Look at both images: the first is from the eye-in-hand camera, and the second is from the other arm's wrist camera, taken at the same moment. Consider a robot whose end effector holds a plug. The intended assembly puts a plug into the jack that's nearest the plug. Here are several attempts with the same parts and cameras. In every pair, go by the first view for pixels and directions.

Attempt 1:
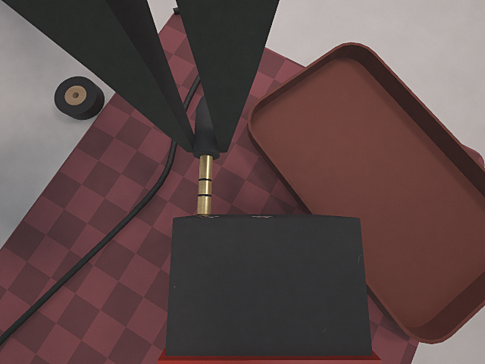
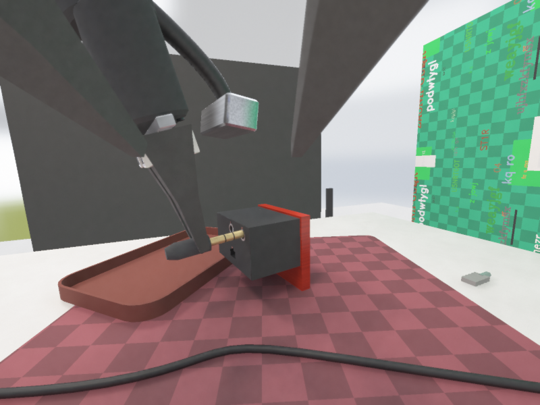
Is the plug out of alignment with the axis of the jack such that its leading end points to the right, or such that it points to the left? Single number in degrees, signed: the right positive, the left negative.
-1
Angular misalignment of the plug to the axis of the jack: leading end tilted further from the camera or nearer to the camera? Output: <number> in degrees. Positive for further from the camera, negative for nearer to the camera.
-4
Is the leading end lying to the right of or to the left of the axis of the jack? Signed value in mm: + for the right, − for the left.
-2
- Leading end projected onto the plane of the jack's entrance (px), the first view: [203, 216]

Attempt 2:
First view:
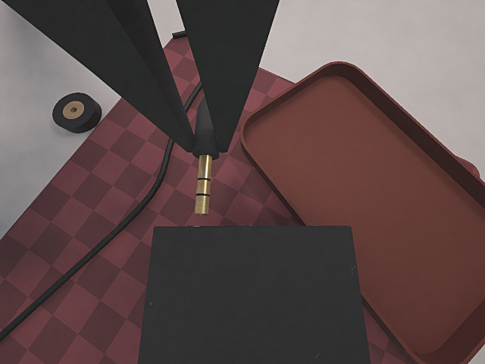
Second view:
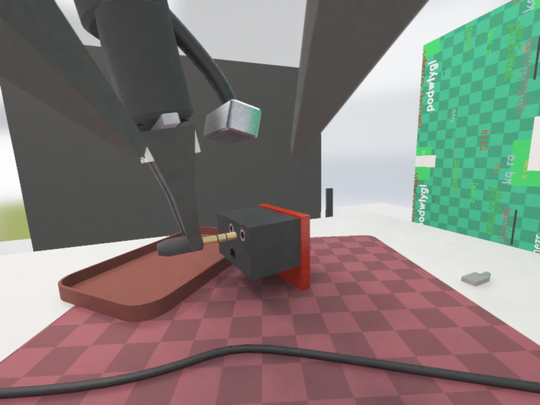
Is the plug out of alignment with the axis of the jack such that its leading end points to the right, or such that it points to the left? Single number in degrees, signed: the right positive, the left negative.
-1
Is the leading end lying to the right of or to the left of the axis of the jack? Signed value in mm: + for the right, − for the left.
3
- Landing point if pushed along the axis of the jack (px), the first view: [200, 226]
